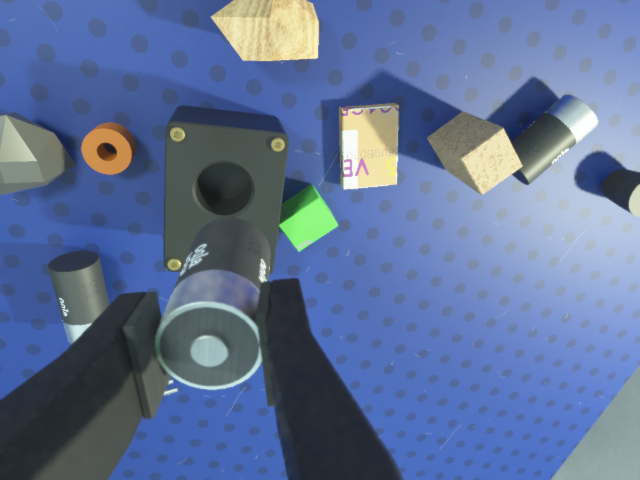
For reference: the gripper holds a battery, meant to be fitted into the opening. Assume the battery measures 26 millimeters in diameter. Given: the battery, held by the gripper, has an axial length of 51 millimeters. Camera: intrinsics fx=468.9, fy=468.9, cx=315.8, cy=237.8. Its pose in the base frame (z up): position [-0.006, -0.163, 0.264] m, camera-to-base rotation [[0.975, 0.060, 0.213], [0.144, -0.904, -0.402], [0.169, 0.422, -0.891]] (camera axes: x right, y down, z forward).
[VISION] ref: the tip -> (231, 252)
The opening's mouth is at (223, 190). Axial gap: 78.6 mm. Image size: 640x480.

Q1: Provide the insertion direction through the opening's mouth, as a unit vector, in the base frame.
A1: [0.00, 0.00, -1.00]
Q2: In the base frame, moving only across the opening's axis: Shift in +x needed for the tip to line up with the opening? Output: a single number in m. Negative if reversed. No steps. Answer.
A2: -0.0027
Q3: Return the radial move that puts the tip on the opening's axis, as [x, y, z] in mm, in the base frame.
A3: [-2.7, -5.8, 0.0]
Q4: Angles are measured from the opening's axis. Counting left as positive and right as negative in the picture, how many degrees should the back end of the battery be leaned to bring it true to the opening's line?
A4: -6°
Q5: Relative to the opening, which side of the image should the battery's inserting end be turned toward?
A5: Left
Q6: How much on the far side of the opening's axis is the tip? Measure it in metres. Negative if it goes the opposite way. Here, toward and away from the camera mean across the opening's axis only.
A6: -0.0057
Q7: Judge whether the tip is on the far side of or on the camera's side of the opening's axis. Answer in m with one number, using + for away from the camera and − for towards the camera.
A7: -0.0057
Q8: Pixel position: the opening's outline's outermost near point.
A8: (223, 163)
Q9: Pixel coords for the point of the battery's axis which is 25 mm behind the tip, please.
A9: (222, 292)
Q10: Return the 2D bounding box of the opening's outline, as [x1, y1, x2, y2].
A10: [195, 163, 251, 216]
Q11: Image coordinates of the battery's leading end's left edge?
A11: (191, 251)
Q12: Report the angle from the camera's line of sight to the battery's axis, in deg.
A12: 28
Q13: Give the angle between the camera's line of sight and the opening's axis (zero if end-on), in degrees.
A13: 19
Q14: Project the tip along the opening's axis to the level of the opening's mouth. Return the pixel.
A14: (230, 179)
